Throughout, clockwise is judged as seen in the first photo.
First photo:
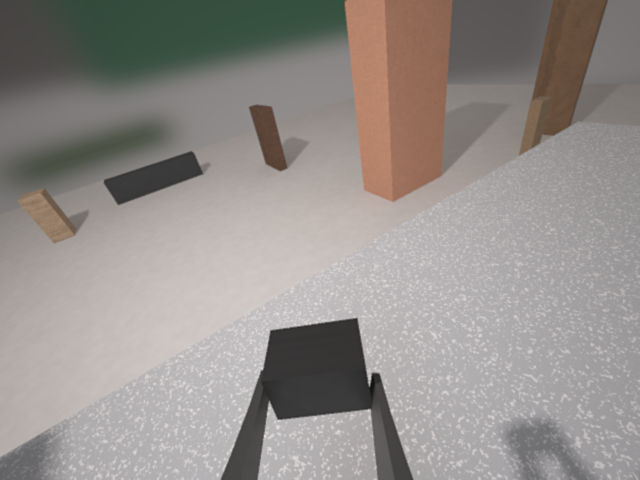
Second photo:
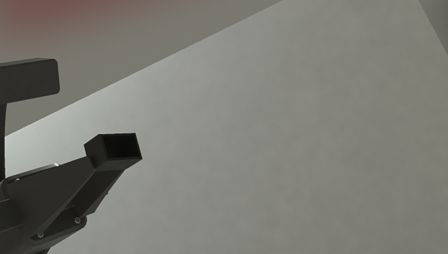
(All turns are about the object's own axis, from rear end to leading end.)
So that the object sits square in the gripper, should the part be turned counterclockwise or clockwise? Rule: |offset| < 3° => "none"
Clockwise
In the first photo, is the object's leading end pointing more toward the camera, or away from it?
Away
